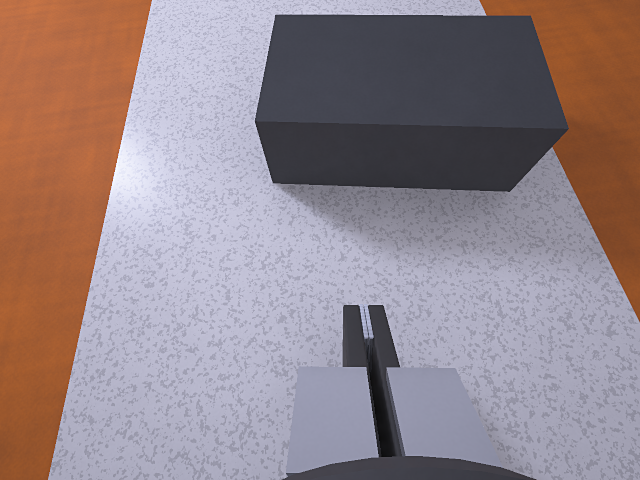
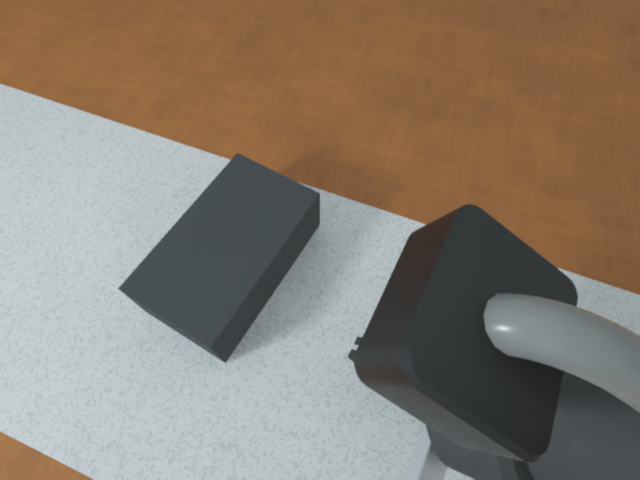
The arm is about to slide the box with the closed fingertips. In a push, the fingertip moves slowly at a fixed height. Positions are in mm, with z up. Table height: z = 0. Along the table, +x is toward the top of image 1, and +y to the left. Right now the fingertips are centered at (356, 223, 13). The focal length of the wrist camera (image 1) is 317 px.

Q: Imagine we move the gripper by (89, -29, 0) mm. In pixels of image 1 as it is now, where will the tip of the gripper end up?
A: (418, 120)

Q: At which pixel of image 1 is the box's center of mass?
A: (394, 104)

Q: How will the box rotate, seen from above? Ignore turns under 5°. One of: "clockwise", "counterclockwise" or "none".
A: counterclockwise

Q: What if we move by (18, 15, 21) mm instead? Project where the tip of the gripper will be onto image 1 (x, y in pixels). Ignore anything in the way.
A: (311, 258)

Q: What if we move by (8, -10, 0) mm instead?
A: (392, 309)

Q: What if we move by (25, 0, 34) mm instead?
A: (368, 212)
